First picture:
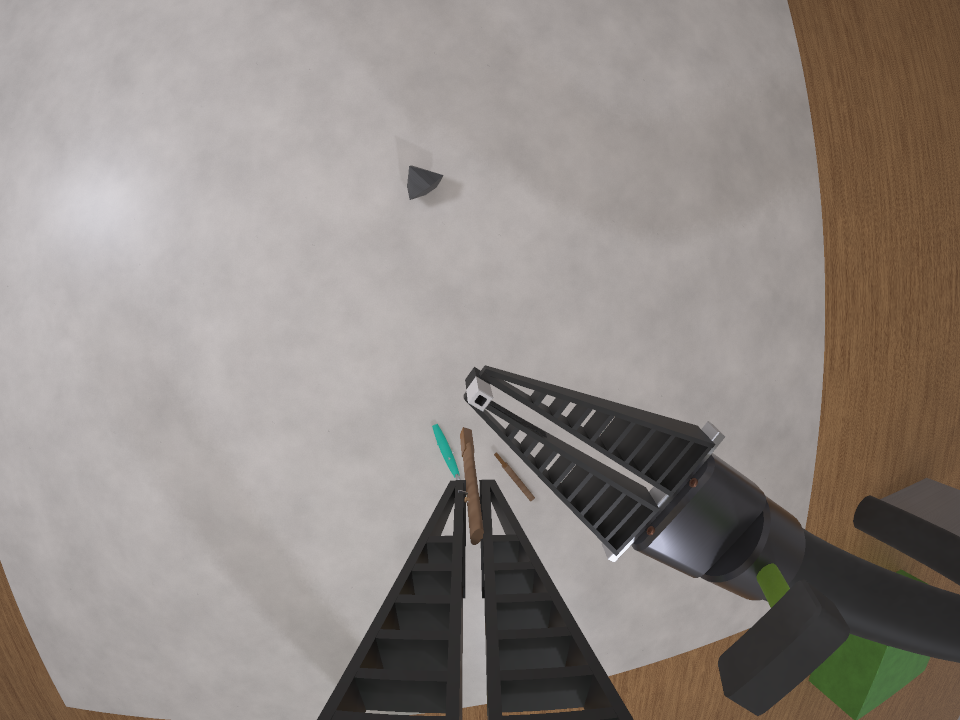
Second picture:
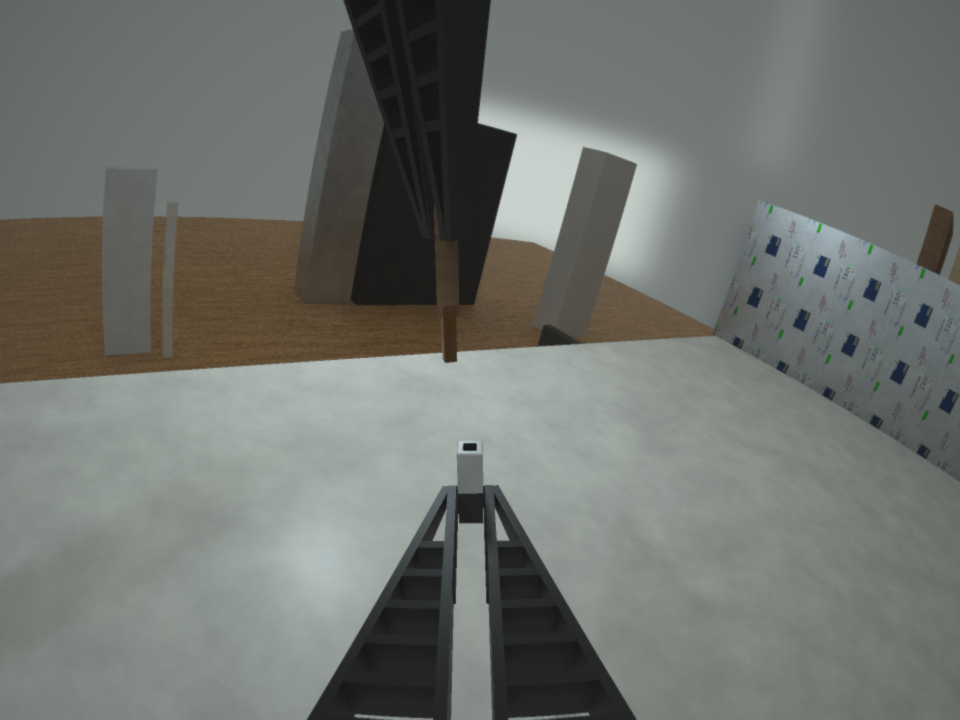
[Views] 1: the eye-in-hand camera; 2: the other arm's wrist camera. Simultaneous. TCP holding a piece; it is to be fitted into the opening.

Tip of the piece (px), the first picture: x=465, y=432
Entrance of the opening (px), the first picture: x=480, y=400
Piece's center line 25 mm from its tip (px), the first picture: x=469, y=467
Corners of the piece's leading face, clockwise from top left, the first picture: x=462, y=426, x=472, y=429, x=468, y=437, x=459, y=434
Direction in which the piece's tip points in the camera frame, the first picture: [-0.06, -0.33, 0.94]
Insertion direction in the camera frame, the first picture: [-0.06, -0.33, 0.94]
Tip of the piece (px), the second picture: x=449, y=360
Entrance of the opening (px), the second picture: x=469, y=446
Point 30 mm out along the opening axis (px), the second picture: x=468, y=350
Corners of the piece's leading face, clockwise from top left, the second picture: x=442, y=358, x=454, y=357, x=457, y=362, x=444, y=363
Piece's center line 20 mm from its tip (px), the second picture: x=447, y=290
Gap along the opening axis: 2.5 cm
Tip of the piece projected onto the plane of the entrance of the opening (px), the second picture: x=452, y=437
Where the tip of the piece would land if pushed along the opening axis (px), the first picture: x=462, y=404

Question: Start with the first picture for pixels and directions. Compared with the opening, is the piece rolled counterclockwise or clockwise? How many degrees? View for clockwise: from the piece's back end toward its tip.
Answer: Counterclockwise, 14°

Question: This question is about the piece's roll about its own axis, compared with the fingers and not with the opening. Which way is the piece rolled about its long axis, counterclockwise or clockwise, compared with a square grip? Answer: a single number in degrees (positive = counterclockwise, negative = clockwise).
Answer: -21

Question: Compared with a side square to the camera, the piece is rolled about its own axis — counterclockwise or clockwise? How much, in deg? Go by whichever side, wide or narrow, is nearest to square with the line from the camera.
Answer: Hard to tell from this view: probably between 47° clockwise and 17° clockwise. A closer look or another angle would help.

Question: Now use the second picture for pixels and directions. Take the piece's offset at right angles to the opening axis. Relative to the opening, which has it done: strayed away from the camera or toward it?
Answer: away
